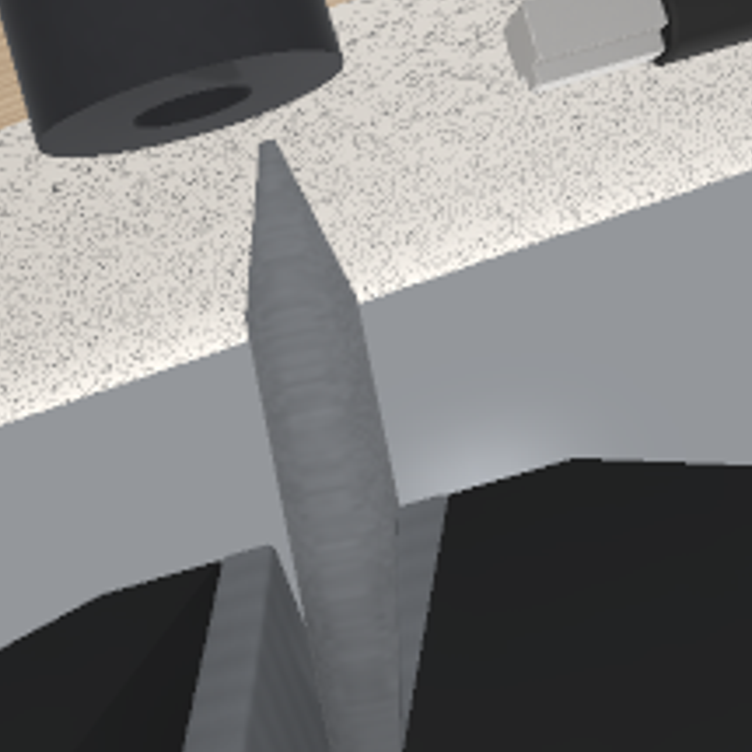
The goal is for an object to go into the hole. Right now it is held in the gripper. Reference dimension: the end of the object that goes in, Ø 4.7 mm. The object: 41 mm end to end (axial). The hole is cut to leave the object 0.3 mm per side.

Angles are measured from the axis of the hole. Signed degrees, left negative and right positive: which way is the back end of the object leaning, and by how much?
-5.2°
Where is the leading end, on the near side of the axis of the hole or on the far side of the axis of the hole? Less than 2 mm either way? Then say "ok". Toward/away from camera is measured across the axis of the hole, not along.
ok
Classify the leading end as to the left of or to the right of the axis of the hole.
right
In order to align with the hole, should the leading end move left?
yes
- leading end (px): [267, 141]
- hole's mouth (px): [193, 107]
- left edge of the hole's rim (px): [132, 124]
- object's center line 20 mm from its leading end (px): [364, 621]
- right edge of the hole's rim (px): [253, 89]
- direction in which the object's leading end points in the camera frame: [-0.20, -0.98, 0.08]
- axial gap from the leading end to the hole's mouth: 2.2 mm
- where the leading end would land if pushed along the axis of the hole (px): [252, 90]
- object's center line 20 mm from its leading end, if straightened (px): [407, 610]
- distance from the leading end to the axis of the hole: 2.6 mm
